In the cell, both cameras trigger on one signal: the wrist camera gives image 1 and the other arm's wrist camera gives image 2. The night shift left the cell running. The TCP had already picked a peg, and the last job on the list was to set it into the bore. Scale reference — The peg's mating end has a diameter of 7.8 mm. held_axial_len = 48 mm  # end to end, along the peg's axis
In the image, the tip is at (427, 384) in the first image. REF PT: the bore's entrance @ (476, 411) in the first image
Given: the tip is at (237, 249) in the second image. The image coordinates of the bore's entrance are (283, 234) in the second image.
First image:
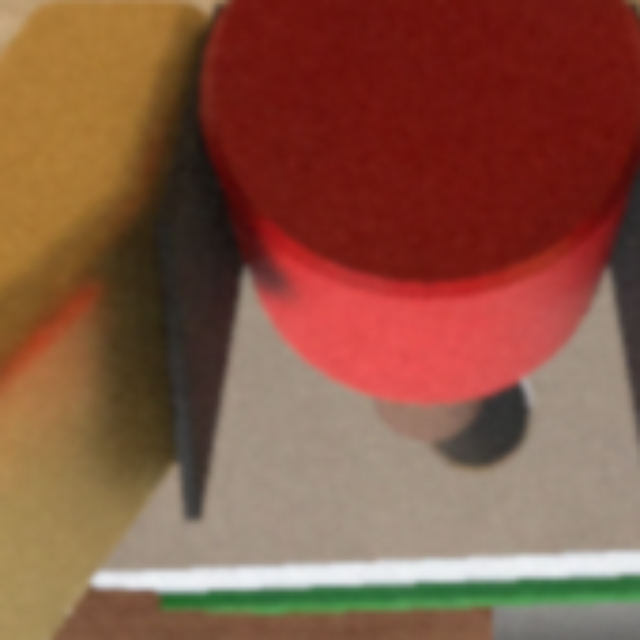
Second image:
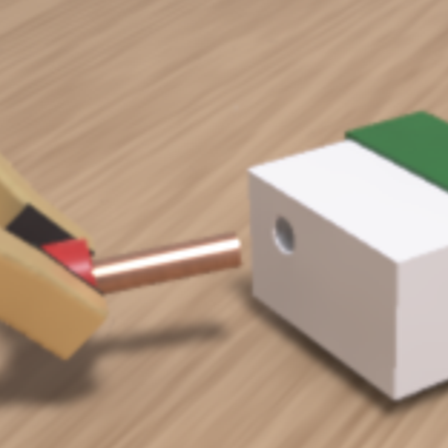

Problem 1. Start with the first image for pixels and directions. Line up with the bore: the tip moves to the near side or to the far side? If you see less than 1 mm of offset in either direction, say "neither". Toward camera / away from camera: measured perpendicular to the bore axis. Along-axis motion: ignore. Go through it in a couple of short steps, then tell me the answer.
The first image: tip at (427, 384), bore at (476, 411)
The second image: tip at (237, 249), bore at (283, 234)
Let g be the gap along the axis, d the offset away from the first image's camera, and s the offset downward in the first image
s ≈ -0.5 mm
In the first image it looks 3.7 mm out along the axis: 0.36 g + 0.93 d + 0.01 s = 3.7
In the second image it looks 10.2 mm out along the axis: 0.88 g - 0.28 d - 0.4 s = 10.2
Solving: g = 11.2 mm, d = -0.4 mm
=> neither
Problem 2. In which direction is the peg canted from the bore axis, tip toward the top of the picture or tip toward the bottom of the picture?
Down
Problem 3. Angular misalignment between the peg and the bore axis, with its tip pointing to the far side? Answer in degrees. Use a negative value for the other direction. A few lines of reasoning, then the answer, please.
Tip at (427, 384)
30 mm back along its center line: (427, 234)
If it were straight, that would be at (213, 299)
The difference has a component of 154.3 px to the near side
At about 17.61 px/mm, that's 154.3 / 17.61 = 8.8 mm
Its rear end leans asin(8.8 / 30) = 17° that way, so its tip points to the far side
=> +17
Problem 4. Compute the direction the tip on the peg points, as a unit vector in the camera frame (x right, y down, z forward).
[-0.01, 0.37, 0.93]
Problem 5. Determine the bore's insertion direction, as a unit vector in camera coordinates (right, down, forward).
[0.35, 0.26, 0.90]
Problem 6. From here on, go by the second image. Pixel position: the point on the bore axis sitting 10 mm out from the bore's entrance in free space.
(244, 246)
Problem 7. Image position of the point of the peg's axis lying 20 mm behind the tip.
(145, 267)
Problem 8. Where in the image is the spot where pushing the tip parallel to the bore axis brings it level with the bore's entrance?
(282, 234)
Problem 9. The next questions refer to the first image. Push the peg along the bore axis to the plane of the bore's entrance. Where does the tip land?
(482, 406)
